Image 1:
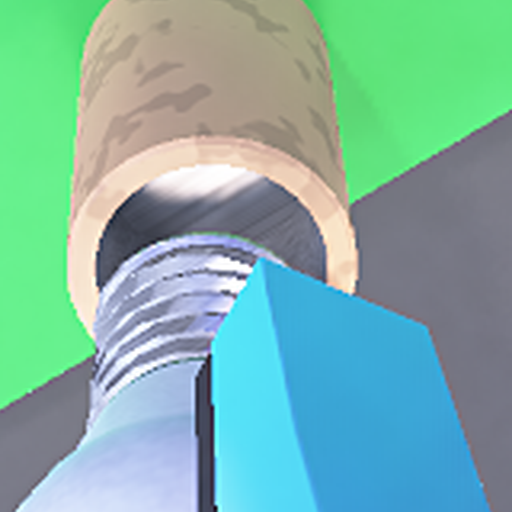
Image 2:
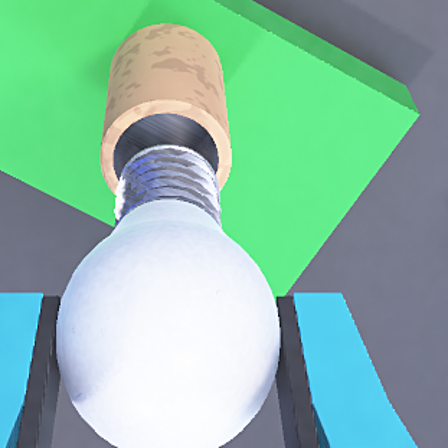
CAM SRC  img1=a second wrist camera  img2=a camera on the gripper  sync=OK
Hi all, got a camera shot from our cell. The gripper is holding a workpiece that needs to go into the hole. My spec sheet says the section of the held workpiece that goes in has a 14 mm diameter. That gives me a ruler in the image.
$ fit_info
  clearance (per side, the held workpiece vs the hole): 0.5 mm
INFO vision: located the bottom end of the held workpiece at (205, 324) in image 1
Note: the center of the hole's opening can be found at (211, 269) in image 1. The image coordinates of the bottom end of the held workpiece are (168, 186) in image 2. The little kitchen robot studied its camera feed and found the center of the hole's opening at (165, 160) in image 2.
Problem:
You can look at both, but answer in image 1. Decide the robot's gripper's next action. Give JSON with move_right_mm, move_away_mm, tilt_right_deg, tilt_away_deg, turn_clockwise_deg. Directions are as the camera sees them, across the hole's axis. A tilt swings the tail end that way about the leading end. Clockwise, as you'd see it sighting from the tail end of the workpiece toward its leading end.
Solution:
{"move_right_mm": 0.5, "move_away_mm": -0.1, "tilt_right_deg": 0, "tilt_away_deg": 0, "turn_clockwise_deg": 0}
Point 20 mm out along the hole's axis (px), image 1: (217, 465)
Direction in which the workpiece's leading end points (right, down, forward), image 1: [0.00, -0.32, 0.95]
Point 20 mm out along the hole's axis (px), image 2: (165, 245)
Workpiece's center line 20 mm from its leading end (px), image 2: (168, 279)
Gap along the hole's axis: 0.60 cm
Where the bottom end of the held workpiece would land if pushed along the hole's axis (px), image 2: (168, 162)
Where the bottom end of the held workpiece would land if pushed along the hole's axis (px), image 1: (204, 271)
